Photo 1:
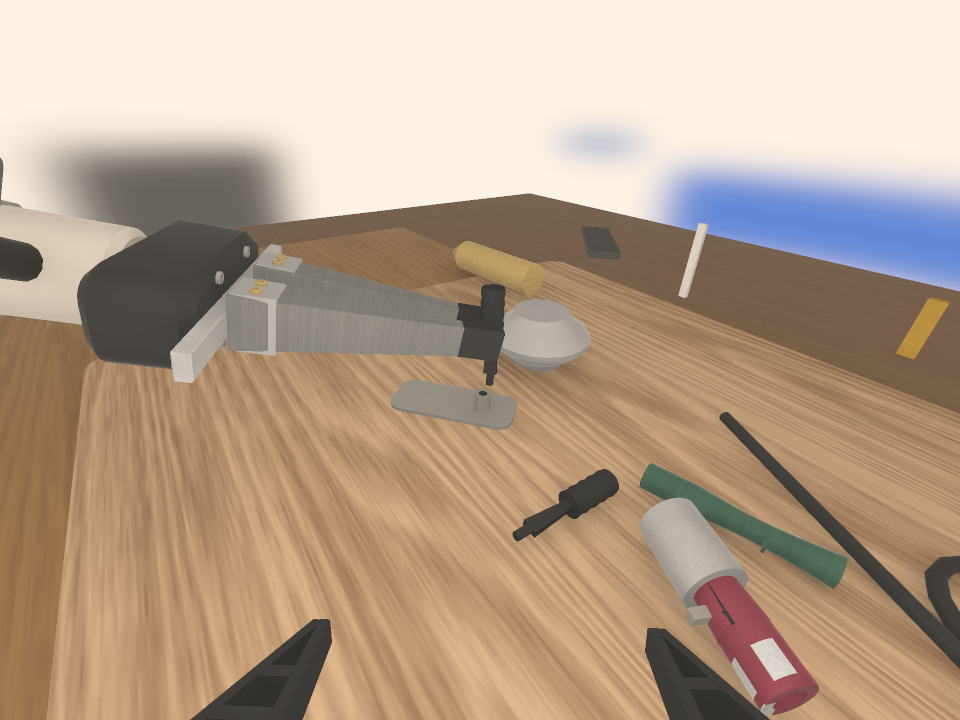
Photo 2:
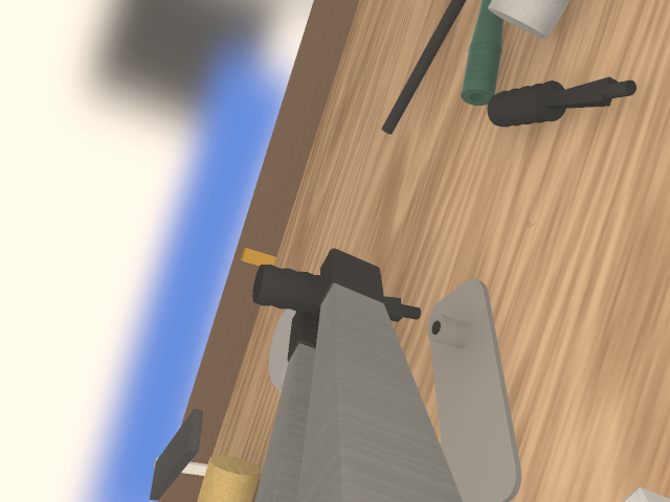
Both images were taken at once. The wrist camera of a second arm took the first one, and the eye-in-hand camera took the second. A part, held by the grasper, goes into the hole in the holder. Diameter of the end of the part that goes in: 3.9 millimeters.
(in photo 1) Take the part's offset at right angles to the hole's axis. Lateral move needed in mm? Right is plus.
-3.3 mm
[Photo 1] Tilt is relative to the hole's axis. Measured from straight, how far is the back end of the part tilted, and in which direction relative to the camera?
6°, away from the camera
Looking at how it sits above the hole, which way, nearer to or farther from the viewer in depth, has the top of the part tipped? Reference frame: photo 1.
Away from the viewer
